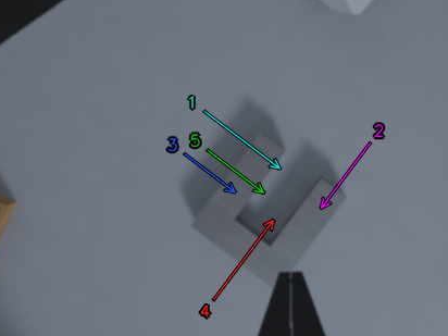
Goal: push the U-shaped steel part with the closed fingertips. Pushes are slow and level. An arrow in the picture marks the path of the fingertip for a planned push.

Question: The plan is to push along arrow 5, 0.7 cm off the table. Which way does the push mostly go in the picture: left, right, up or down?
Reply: right

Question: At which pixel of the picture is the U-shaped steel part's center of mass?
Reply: [264, 214]

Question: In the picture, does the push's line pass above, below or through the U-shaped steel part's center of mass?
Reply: Above it

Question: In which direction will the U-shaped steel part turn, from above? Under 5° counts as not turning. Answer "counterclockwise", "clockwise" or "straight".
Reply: clockwise
